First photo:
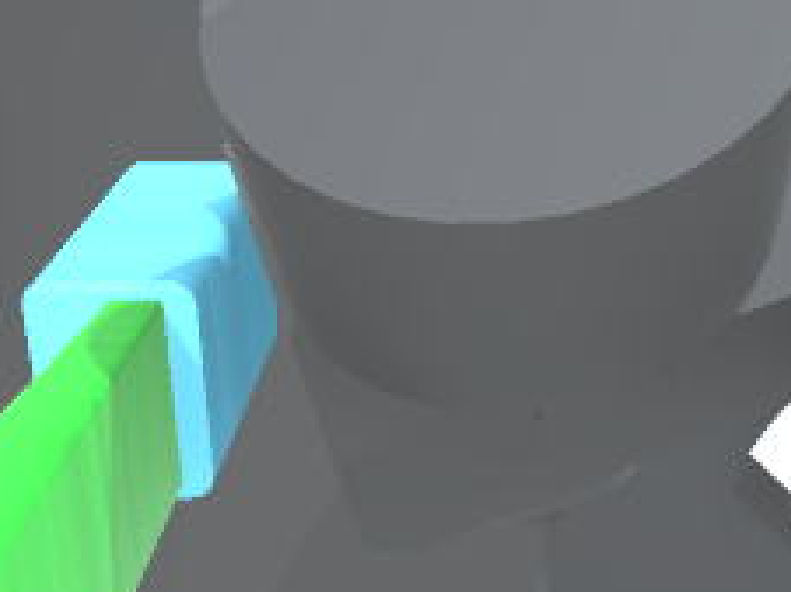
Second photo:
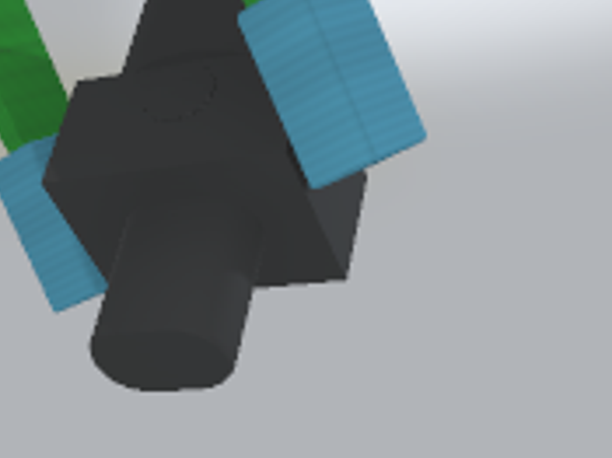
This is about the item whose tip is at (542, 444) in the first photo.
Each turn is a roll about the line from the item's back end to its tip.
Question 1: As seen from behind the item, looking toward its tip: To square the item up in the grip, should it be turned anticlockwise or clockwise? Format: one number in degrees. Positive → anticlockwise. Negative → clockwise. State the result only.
-22
